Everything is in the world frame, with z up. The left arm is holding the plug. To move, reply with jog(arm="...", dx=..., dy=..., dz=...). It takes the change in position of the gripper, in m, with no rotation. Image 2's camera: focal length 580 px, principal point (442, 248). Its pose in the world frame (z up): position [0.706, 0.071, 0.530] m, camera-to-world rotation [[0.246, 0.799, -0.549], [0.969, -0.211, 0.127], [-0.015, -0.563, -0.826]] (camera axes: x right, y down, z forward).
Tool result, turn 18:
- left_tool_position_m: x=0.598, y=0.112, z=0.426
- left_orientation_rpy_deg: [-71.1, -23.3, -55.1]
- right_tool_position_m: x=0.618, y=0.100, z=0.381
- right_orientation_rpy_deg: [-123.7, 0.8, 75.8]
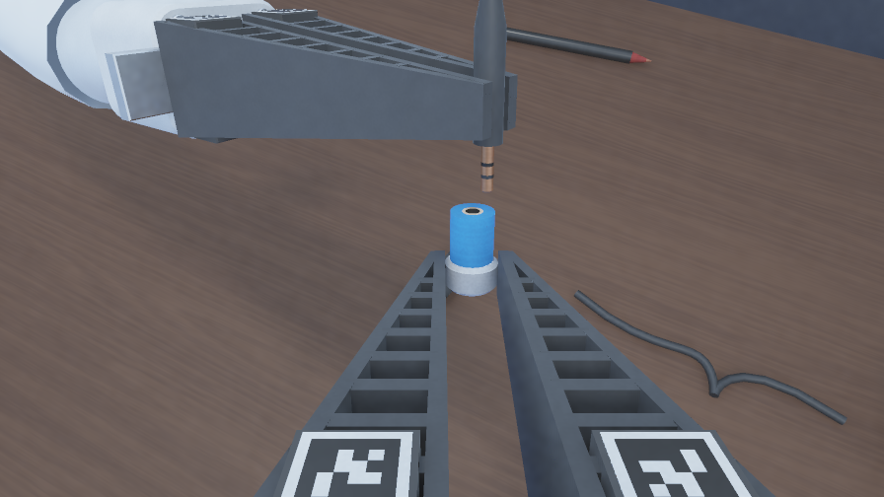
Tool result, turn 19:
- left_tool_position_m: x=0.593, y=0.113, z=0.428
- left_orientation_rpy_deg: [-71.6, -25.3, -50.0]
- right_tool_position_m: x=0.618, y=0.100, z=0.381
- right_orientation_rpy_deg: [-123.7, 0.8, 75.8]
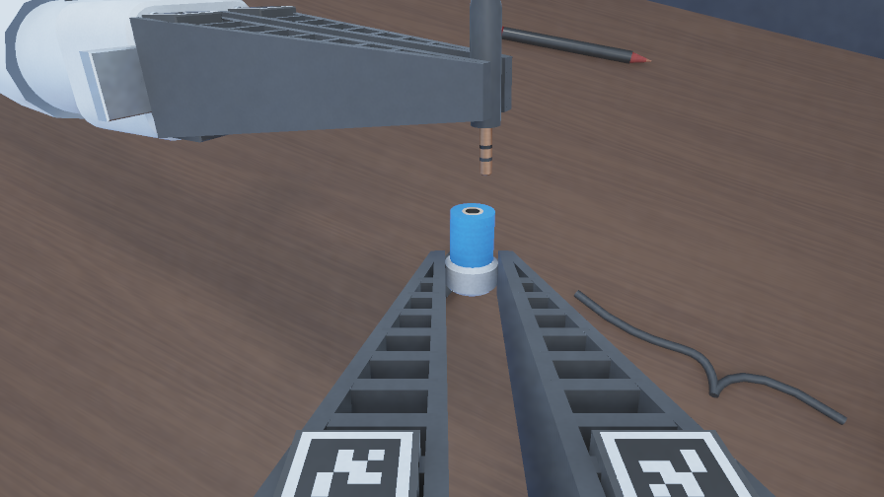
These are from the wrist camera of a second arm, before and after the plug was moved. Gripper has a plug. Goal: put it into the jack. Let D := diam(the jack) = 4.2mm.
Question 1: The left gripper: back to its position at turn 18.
jog(arm="left", dx=0.005, dy=-0.001, dz=-0.002)
